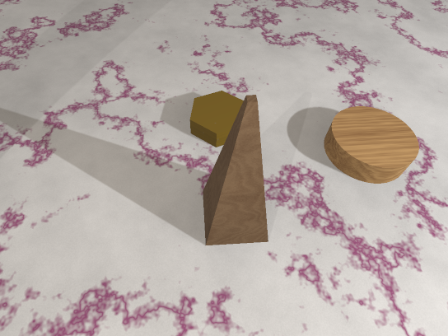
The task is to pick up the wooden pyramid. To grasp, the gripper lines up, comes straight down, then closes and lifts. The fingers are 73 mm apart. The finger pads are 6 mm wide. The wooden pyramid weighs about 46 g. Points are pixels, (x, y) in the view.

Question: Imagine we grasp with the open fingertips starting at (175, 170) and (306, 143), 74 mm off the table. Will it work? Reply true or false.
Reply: true
